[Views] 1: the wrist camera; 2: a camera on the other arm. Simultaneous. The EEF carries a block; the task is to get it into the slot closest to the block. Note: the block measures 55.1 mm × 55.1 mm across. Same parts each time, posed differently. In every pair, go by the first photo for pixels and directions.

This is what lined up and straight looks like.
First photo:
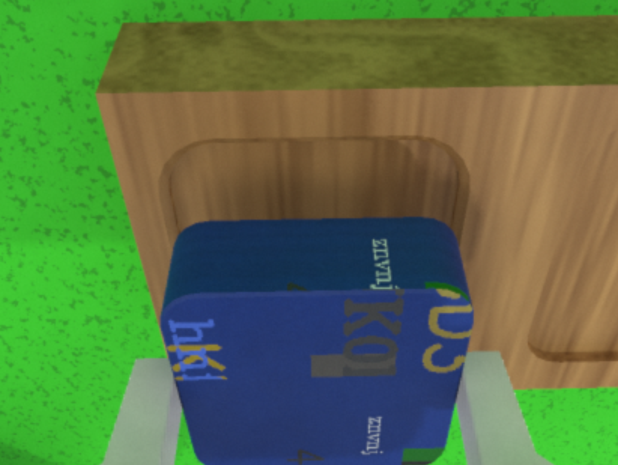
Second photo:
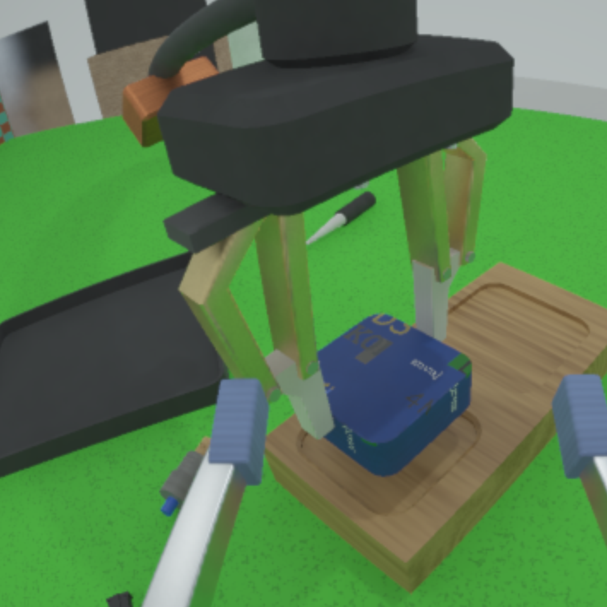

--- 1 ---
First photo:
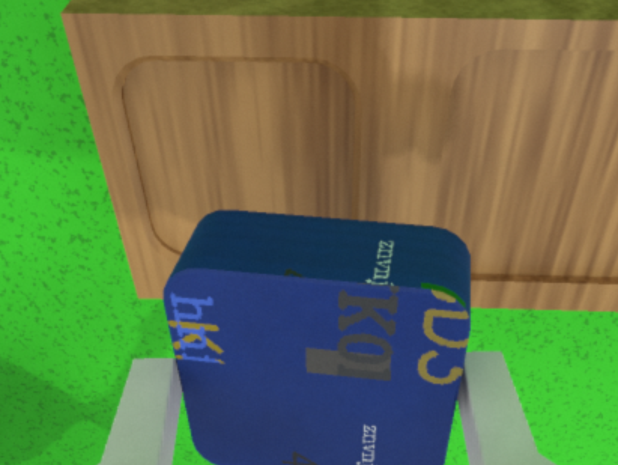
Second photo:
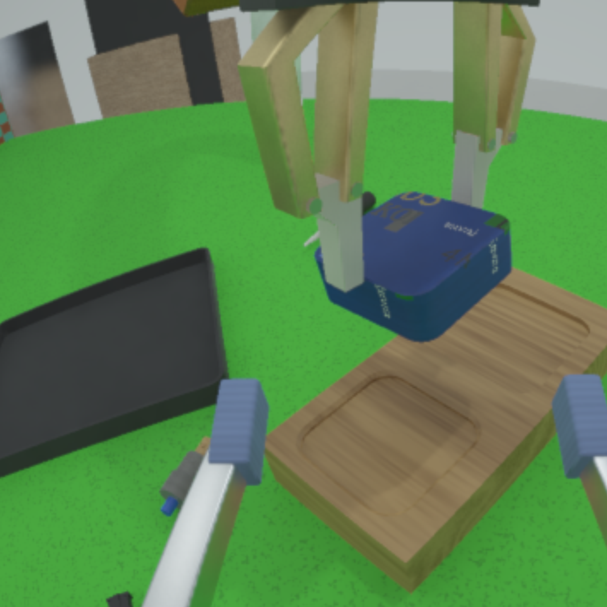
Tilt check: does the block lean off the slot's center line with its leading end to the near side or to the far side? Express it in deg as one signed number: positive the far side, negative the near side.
2.2

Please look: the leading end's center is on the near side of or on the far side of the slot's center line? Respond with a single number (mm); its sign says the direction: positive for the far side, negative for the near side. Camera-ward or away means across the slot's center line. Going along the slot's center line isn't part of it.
-6.8

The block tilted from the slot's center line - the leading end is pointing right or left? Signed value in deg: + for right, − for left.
6.4

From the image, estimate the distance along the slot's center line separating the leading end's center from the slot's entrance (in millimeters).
64.2 mm

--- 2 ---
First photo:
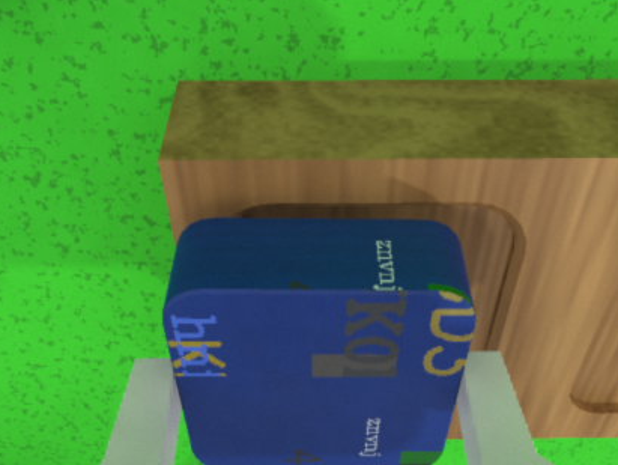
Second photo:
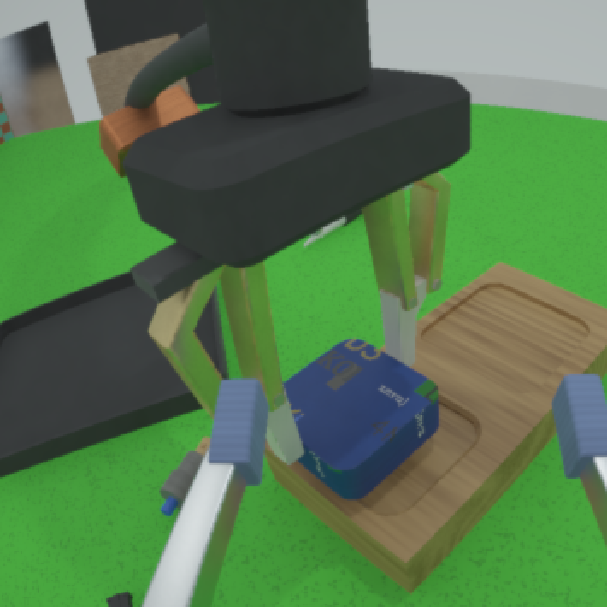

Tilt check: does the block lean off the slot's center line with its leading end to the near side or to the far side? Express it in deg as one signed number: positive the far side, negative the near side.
0.3

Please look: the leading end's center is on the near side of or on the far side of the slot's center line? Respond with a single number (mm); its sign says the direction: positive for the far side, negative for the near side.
-8.3

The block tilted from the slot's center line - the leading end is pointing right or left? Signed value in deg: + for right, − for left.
0.6

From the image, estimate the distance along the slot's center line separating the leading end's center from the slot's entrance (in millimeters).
7.7 mm

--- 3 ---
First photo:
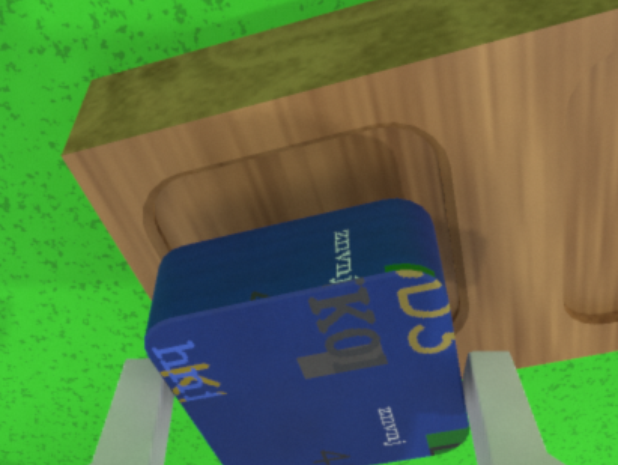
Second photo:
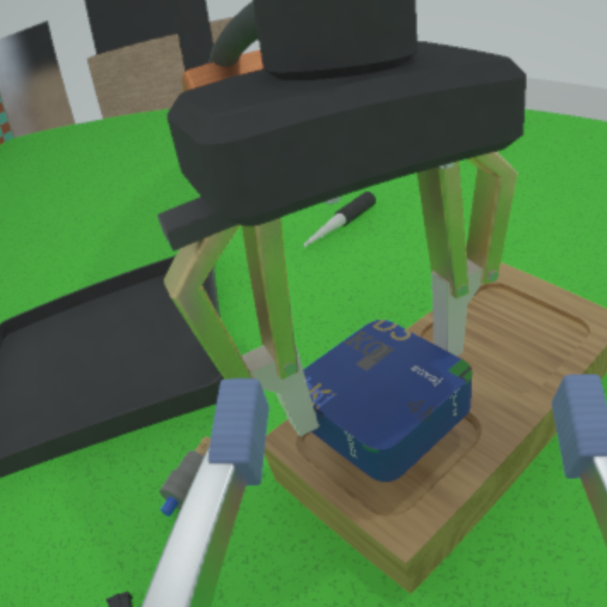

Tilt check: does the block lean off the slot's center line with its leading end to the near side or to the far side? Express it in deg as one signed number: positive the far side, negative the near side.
0.1

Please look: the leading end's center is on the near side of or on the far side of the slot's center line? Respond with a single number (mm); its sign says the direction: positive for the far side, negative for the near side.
0.4

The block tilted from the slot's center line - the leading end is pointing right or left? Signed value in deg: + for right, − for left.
0.1

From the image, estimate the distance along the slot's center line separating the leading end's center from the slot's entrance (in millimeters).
15.4 mm

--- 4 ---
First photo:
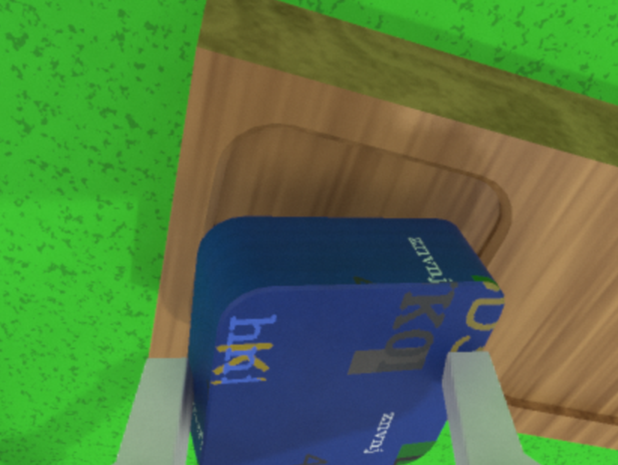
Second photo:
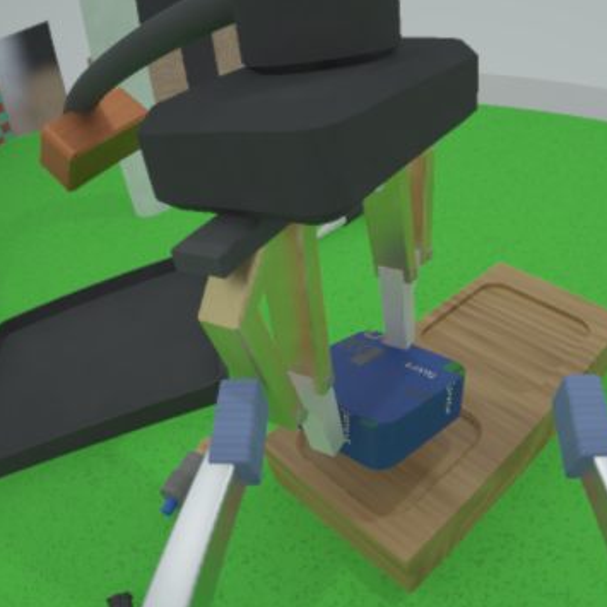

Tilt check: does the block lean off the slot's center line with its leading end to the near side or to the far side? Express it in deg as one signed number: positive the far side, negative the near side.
0.3

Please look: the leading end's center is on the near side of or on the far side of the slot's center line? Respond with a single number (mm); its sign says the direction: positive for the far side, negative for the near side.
-1.8

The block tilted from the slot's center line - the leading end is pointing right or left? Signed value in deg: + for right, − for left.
-15.6

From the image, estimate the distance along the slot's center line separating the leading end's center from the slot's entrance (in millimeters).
18.9 mm

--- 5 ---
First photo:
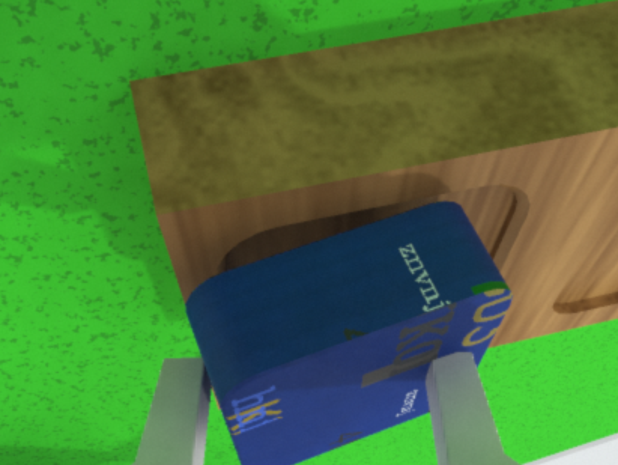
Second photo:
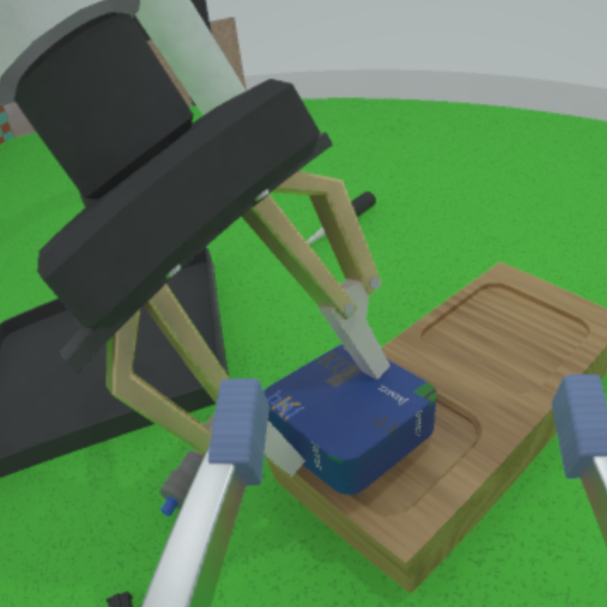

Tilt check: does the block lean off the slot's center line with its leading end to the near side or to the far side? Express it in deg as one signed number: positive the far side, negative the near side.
-1.3

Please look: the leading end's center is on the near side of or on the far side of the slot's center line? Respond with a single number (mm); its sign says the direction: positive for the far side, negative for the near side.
-12.0

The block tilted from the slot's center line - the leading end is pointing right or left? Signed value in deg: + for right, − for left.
-7.4

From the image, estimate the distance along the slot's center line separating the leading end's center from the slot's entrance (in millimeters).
6.9 mm
